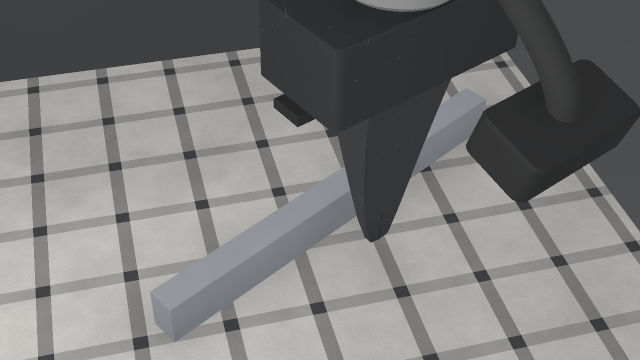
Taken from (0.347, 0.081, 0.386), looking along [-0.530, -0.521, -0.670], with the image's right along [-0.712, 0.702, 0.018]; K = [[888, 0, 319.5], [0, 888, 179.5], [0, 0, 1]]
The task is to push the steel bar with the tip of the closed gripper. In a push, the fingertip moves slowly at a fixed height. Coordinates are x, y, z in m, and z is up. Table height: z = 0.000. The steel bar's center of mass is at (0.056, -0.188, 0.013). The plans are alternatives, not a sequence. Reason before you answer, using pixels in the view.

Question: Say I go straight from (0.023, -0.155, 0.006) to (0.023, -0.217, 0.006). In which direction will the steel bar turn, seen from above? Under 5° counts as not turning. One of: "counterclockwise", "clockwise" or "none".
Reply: Center of mass: (338, 199)
Path: (412, 210) to (342, 163)
Looking along the push, its line passes 0.032 m right of the center of mass.
Pushing on the right turns it counterclockwise.
Answer: counterclockwise

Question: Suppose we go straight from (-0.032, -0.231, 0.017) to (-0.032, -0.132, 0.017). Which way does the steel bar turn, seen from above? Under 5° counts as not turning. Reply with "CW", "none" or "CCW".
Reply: Center of mass: (338, 199)
Path: (384, 103) to (500, 173)
Looking along the push, its line passes 0.088 m left of the center of mass.
Pushing on the left turns it clockwise.
Answer: CW

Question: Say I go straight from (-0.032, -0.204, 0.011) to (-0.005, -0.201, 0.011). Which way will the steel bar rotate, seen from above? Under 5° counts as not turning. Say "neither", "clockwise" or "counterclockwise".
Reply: Center of mass: (338, 199)
Path: (412, 129) to (389, 148)
Looking along the push, its line passes 0.006 m right of the center of mass.
The fingertip meets that side 84° from head-on, so it slides along it, and the force ends up near the center of mass.
Answer: neither

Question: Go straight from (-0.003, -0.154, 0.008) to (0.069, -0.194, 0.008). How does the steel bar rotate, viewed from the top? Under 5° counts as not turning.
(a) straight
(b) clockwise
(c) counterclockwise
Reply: Center of mass: (338, 199)
Path: (442, 188) to (317, 211)
Looking along the push, its line passes 0.002 m left of the center of mass.
That leaves almost no lever to turn it.
Answer: a
